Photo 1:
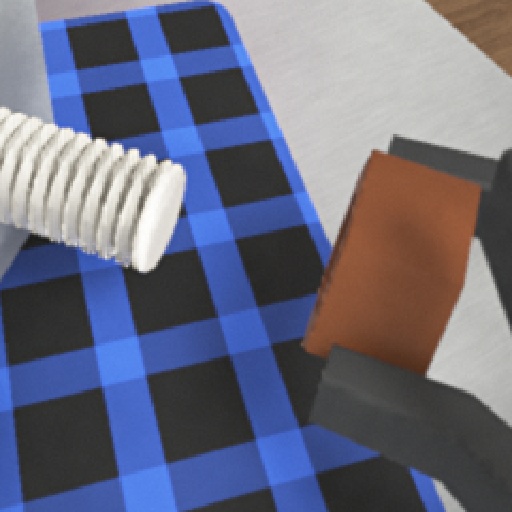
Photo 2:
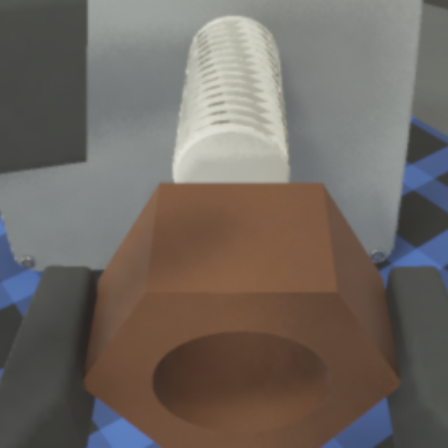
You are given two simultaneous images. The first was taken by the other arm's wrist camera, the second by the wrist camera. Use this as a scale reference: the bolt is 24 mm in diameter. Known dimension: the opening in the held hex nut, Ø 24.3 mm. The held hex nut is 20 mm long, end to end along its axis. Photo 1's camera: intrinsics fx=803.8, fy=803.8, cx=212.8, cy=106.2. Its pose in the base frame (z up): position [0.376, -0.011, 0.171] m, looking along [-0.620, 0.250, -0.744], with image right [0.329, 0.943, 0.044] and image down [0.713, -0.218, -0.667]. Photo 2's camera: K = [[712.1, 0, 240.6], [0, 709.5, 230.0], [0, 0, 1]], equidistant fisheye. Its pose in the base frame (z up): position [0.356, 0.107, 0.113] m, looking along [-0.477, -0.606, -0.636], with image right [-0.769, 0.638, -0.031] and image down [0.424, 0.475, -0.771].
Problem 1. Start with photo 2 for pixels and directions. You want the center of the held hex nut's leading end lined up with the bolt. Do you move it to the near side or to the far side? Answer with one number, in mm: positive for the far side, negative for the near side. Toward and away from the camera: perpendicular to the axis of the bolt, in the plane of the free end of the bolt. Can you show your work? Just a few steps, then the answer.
Photo 2: leading end at (241, 278), bolt at (231, 178)
Photo 1: leading end at (335, 251), bolt at (165, 219)
Let g be the gap along the axis, d the offset away from photo 2's camera, and s the offset to the right in photo 2
s ≈ 1.8 mm
In photo 2 it looks 15.4 mm out along the axis: 0.58 g + 0.82 d - 0.01 s = 15.4
In photo 1 it looks 33.2 mm out along the axis: 0.98 g + 0.18 d + 0.12 s = 33.2
Solving: g = 34.7 mm, d = -5.8 mm
So: 5.8
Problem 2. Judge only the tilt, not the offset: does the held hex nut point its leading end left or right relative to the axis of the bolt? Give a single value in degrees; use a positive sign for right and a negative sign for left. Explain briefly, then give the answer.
Leading end at (241, 278)
20 mm back along its center line: (241, 384)
If it were straight, that would be at (241, 379)
The difference has a component of 0.4 px right
At about 7.41 px/mm, that's 0.4 / 7.41 = 0.1 mm
Its rear end leans asin(0.1 / 20) = 0° that way
So: 0
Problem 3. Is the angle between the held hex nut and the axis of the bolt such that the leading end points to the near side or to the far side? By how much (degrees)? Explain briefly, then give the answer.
If it were straight, the held hex nut would be seen about 43° from end-on
It's seen about 47° from end-on
Its rear end leans 47 - 43 = 4° to the far side, so its leading end points to the near side
So: 4 degrees to the near side
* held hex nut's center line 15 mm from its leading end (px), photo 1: (410, 279)
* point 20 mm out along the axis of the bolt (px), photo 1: (257, 250)
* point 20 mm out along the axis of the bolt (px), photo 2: (230, 244)
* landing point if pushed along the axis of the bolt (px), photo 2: (241, 153)
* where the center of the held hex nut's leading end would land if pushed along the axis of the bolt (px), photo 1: (169, 195)
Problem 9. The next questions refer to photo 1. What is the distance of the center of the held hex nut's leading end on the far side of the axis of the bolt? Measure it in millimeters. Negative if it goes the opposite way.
-3.7
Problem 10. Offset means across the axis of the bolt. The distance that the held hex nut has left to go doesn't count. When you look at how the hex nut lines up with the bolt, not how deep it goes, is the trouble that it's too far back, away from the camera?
No
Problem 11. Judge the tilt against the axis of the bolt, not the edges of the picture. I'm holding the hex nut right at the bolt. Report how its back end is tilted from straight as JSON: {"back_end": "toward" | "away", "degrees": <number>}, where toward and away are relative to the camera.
{"back_end": "away", "degrees": 3}
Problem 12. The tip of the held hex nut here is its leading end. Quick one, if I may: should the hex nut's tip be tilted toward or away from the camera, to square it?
Away
